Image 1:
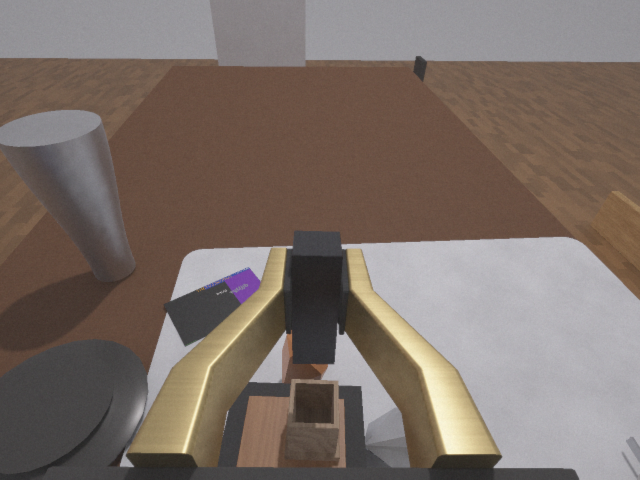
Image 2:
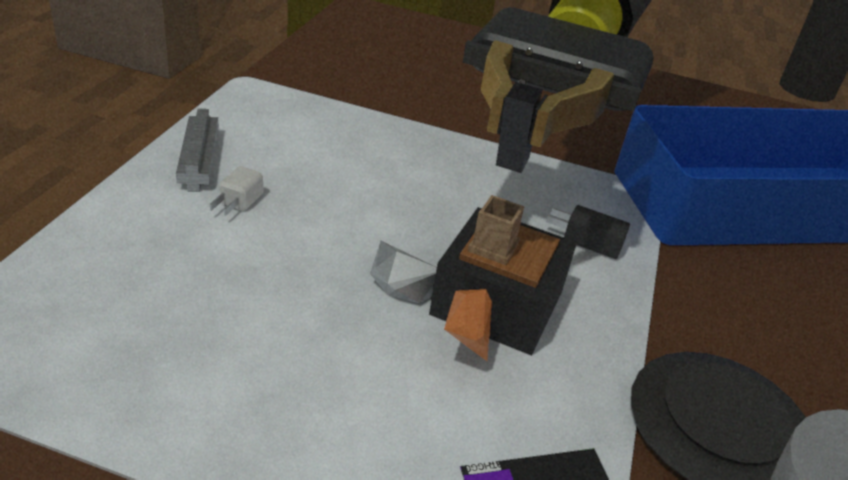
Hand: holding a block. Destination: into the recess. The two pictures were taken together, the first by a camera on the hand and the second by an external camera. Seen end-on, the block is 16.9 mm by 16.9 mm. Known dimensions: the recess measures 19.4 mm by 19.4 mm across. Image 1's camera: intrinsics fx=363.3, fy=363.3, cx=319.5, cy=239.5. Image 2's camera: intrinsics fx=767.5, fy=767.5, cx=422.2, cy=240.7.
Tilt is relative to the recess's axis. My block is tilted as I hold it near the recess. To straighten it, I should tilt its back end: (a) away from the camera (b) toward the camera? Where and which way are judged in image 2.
a

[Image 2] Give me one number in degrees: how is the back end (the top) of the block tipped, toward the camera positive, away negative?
+9°

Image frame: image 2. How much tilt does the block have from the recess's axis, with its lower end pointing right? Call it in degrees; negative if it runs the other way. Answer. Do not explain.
2

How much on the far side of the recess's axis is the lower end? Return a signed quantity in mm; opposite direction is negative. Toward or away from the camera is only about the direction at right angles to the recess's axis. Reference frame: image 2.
-3.8

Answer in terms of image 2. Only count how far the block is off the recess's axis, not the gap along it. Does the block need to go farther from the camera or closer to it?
Farther from the camera, by 3.8 mm.

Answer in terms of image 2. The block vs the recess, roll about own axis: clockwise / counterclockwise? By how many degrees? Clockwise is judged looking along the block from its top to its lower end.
2° counterclockwise
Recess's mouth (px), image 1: x=313, y=402
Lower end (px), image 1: x=313, y=348
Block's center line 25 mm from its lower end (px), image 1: x=315, y=302
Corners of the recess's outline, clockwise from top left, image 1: x=295, y=382, x=333, y=384, x=334, y=423, x=292, y=422
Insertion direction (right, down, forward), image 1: [-0.02, 0.77, 0.64]
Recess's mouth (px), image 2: x=502, y=208
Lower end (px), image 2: x=512, y=161
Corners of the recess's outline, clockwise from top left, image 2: x=493, y=197, x=520, y=206, x=511, y=221, x=483, y=211
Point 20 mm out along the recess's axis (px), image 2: x=507, y=183
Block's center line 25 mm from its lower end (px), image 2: x=518, y=130
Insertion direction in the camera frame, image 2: [-0.12, 0.78, 0.61]
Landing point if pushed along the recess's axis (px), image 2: x=501, y=212
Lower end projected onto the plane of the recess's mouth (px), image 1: x=312, y=394
